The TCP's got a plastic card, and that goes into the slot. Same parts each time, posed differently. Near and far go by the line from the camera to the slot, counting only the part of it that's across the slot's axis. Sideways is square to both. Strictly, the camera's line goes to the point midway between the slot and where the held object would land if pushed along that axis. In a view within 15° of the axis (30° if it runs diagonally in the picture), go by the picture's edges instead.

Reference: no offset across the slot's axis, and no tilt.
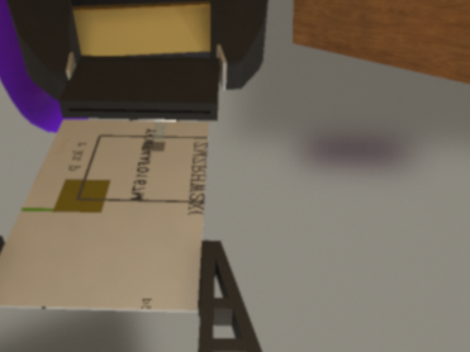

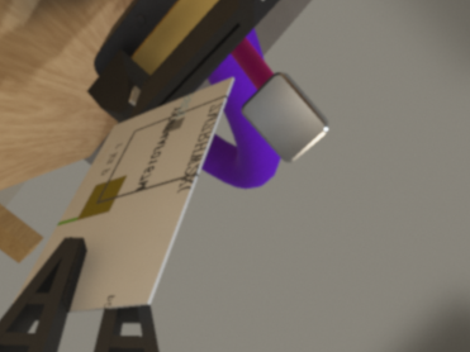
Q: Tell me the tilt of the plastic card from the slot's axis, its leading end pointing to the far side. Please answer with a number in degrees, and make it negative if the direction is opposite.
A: -12
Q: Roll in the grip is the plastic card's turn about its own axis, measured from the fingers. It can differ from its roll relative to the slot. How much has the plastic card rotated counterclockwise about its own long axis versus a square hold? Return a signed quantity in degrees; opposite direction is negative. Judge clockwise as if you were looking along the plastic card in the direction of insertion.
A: 32
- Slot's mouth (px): [184, 80]
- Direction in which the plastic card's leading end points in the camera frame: [0.24, -0.78, 0.58]
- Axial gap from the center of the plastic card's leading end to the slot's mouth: 6.5 mm

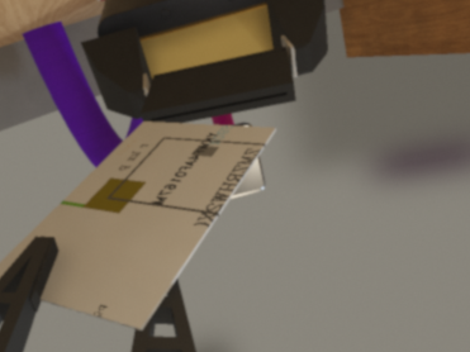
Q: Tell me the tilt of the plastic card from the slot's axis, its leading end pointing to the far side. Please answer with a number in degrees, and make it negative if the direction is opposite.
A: -9
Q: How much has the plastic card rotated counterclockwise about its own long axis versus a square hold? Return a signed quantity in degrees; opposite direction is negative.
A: 14
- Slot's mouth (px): [216, 107]
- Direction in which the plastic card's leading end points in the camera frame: [0.43, -0.67, 0.60]
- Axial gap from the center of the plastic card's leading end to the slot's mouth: 18.3 mm

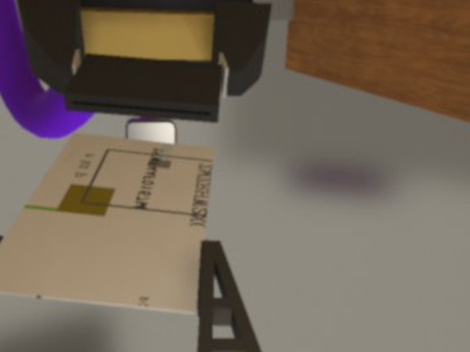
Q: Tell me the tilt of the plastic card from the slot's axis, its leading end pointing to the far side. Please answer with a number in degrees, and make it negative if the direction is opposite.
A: 4
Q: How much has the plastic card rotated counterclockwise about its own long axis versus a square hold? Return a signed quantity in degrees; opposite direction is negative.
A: -5
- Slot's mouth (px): [141, 108]
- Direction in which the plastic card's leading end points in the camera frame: [0.06, -0.62, 0.78]
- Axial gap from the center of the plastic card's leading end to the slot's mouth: 12.6 mm

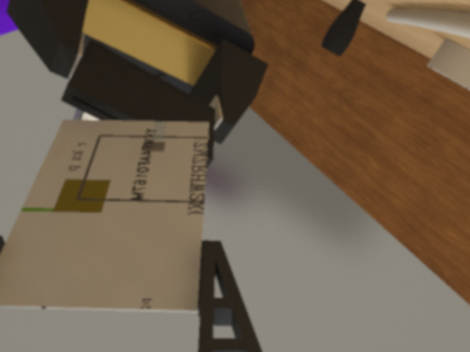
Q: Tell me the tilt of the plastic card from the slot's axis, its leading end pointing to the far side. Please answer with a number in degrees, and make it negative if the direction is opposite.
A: 0
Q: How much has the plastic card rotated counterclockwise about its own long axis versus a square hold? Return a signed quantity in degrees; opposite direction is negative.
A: 0
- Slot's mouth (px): [140, 131]
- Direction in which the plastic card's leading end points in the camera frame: [0.03, -0.72, 0.70]
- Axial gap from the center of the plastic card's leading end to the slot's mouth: 1.7 mm

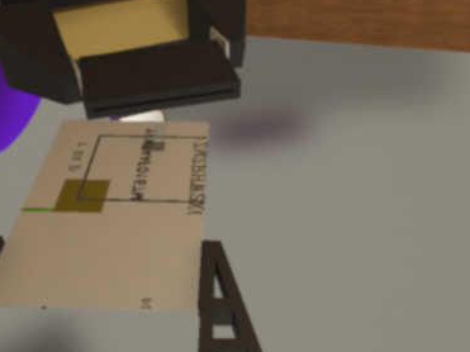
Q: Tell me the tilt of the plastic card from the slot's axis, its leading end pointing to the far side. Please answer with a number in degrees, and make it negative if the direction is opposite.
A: 3
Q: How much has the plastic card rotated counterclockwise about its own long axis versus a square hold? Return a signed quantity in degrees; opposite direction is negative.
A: 0
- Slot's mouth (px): [164, 100]
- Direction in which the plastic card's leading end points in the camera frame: [0.03, -0.72, 0.70]
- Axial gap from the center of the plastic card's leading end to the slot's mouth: 8.5 mm

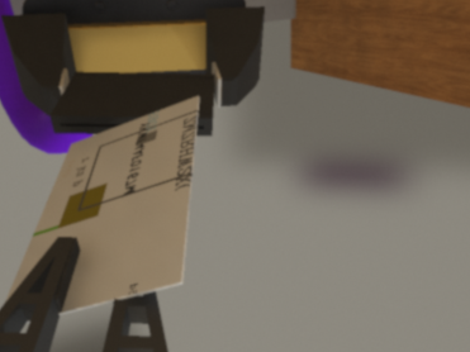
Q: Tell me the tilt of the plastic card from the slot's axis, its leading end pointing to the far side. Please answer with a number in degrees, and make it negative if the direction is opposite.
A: -3
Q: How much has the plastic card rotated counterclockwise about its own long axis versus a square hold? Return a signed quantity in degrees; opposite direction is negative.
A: 23
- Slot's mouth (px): [131, 126]
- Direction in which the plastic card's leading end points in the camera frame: [0.03, -0.72, 0.70]
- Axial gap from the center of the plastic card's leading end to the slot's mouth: 1.0 mm
